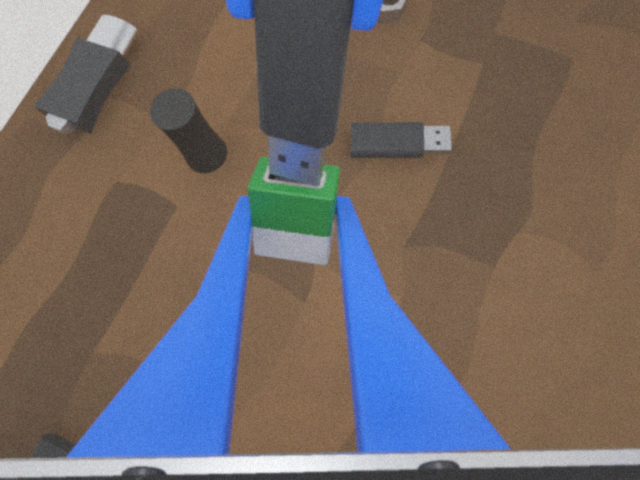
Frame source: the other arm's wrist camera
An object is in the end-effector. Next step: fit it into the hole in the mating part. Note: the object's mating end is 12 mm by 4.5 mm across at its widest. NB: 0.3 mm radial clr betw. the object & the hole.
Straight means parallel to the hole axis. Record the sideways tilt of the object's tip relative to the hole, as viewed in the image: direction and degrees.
Left, 1.5°
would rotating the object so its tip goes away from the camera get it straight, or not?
no
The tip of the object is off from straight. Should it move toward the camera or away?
toward
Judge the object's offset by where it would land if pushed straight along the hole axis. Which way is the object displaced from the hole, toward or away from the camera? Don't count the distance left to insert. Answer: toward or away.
toward
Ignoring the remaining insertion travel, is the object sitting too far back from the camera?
No.
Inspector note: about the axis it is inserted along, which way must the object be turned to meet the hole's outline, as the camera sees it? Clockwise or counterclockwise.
counterclockwise
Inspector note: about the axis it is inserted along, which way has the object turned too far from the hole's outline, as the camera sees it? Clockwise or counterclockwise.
clockwise
